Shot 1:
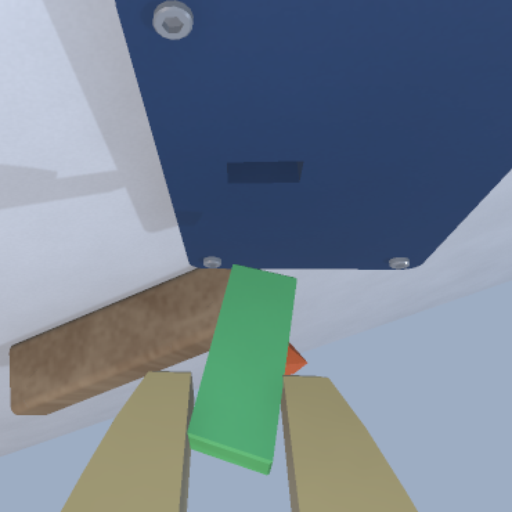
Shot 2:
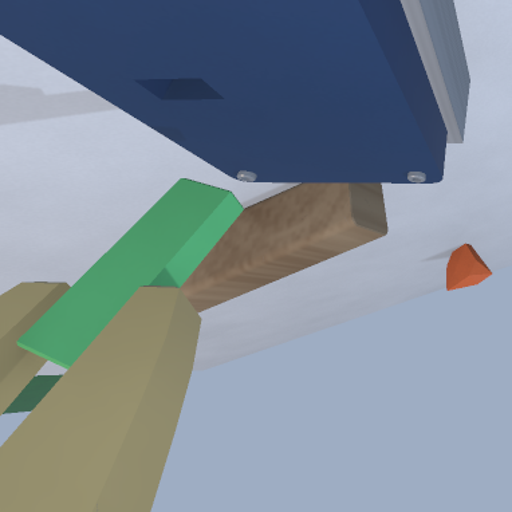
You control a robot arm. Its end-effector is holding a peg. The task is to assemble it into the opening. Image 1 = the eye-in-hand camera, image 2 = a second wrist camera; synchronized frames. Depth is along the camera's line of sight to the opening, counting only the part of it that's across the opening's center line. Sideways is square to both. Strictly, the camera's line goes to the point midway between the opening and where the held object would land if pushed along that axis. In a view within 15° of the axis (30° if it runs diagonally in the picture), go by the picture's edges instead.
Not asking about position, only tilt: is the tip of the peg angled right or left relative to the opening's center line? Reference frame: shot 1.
Right

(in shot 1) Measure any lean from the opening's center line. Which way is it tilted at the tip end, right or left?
right

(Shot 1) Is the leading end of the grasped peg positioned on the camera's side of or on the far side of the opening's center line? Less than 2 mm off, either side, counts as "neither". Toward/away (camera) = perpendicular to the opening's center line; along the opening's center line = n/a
Far side

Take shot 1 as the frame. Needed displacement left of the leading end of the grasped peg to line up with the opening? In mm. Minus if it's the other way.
-1.1

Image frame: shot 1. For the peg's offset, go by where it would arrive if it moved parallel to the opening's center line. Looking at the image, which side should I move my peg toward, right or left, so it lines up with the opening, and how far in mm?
Right, 1.1 mm

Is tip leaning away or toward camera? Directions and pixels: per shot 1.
away

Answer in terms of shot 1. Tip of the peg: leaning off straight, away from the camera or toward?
Away

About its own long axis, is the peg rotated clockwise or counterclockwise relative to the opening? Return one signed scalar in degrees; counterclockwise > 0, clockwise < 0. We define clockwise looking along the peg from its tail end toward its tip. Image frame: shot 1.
-1

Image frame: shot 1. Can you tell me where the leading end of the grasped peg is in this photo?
(263, 278)

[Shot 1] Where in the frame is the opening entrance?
(264, 172)

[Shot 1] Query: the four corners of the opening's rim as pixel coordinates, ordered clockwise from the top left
(226, 162), (303, 161), (299, 182), (227, 183)

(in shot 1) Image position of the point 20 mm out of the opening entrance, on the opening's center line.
(273, 306)

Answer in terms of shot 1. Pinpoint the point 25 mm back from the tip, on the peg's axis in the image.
(230, 445)

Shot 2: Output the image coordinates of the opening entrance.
(180, 89)

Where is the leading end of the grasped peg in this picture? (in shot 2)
(214, 192)

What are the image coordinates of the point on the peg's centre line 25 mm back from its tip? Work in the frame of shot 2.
(67, 354)

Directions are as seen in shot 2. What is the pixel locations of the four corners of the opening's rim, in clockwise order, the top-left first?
(133, 79), (200, 78), (225, 99), (161, 100)

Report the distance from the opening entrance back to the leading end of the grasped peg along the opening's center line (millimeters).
11.0 mm

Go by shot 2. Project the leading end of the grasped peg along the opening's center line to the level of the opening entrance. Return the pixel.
(238, 135)

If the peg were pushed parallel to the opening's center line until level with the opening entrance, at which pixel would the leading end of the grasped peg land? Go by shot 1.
(260, 219)

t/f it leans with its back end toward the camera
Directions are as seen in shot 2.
true
